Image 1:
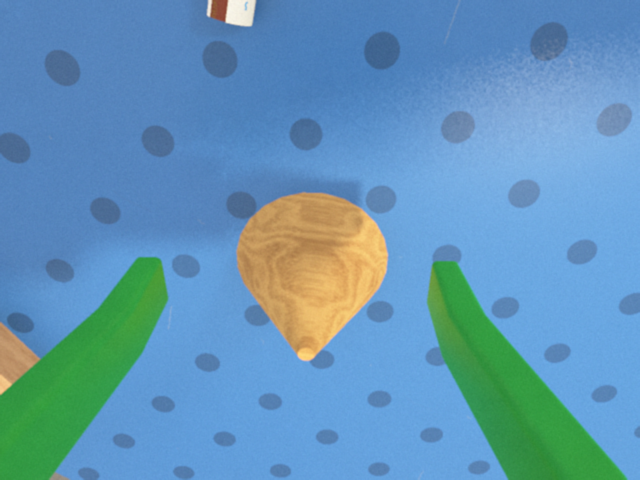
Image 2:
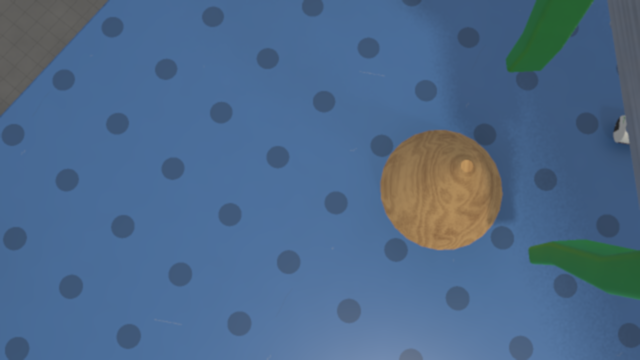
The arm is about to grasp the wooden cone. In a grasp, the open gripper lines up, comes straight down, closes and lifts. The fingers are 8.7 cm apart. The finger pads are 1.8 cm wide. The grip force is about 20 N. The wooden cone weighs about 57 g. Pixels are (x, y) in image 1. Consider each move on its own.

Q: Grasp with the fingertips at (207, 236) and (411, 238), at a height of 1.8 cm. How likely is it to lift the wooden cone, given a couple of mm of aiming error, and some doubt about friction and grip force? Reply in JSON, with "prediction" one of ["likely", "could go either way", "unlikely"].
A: {"prediction": "unlikely"}

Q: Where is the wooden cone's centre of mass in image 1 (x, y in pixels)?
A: (310, 282)

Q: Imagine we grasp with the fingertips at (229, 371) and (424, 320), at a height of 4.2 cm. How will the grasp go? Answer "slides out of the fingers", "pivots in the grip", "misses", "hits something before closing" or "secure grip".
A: slides out of the fingers
